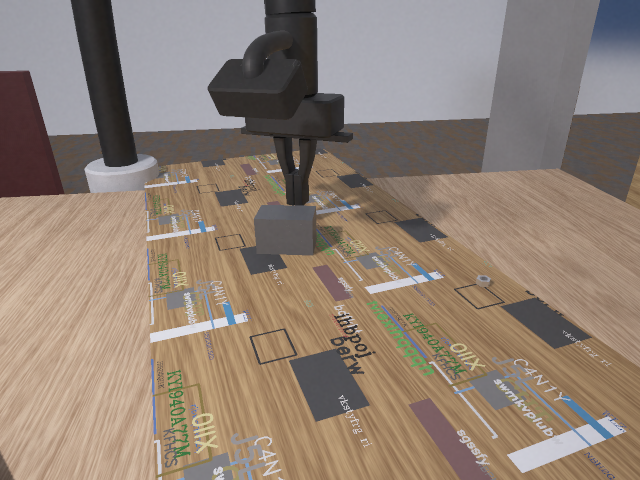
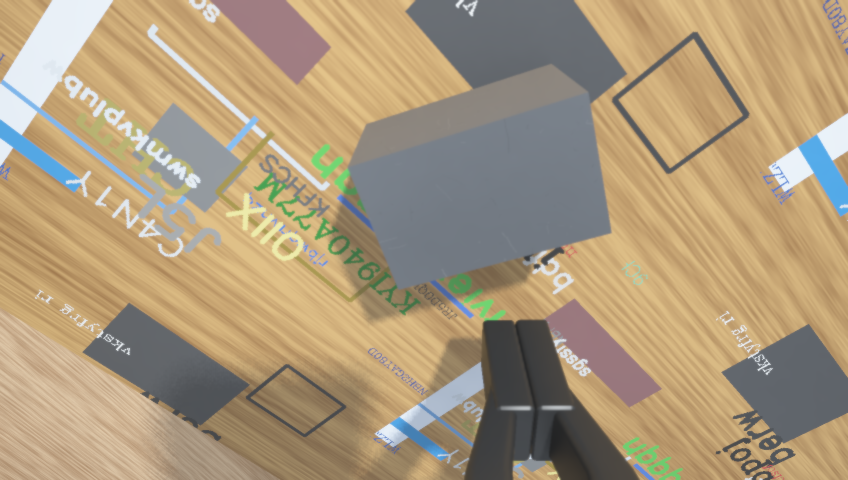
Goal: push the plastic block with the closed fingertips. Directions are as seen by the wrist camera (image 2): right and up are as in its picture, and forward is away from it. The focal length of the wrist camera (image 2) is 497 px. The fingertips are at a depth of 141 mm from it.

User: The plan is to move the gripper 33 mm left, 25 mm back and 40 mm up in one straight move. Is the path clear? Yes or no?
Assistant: No

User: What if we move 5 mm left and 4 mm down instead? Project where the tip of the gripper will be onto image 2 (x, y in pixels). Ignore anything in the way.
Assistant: [494, 356]

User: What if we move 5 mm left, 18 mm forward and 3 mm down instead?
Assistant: [486, 340]

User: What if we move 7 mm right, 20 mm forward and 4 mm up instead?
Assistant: [524, 318]
